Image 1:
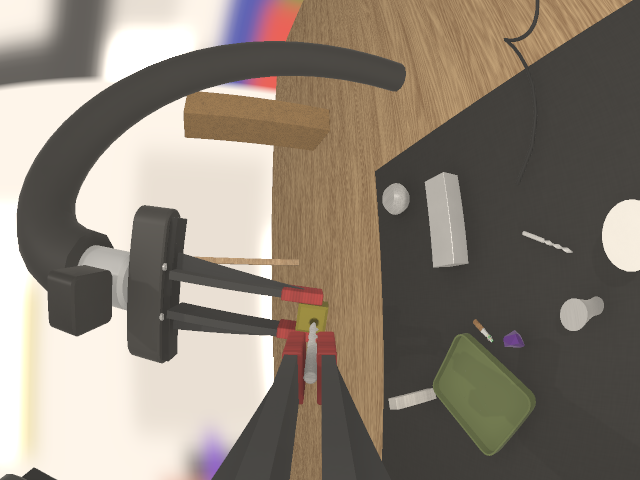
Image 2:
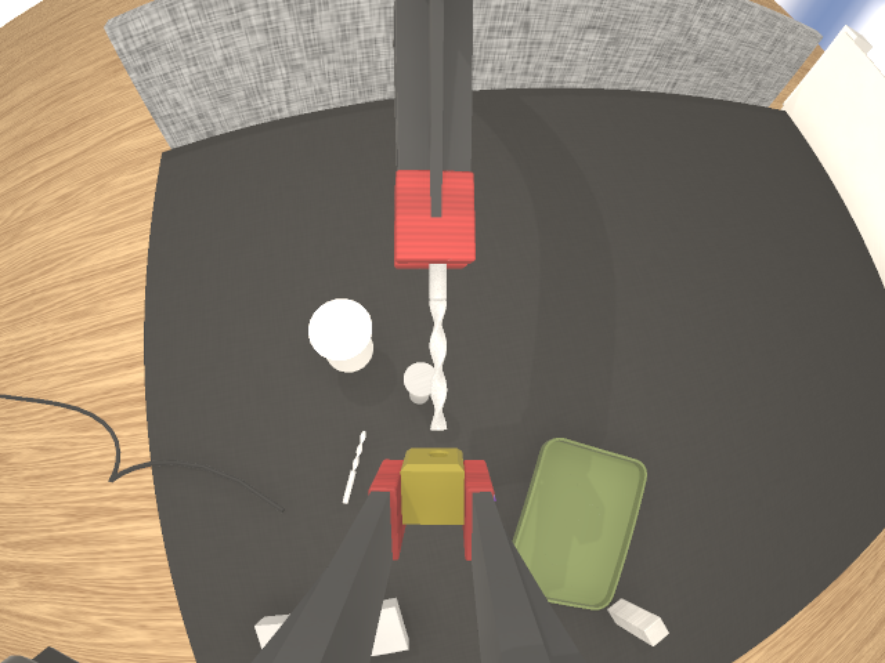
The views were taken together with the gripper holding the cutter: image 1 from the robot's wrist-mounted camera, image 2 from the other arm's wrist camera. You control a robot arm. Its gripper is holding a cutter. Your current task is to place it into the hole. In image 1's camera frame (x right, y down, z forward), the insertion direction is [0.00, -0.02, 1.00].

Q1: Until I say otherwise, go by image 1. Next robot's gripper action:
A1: It's lined up and straight, so push it straight in.
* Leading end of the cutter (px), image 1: [314, 326]
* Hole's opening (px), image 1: [314, 322]
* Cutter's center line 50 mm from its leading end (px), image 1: [311, 359]
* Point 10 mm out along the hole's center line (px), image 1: [313, 327]
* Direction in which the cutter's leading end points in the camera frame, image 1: [0.00, -0.02, 1.00]
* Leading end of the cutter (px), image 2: [438, 429]
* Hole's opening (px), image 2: [438, 453]
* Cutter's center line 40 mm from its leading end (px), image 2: [437, 291]
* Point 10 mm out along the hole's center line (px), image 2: [438, 421]
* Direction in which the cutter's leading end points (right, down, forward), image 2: [0.00, 1.00, 0.03]
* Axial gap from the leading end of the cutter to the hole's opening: 7.6 mm
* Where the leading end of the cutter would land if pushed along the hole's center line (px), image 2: [438, 453]
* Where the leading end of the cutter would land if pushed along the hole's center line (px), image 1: [314, 322]
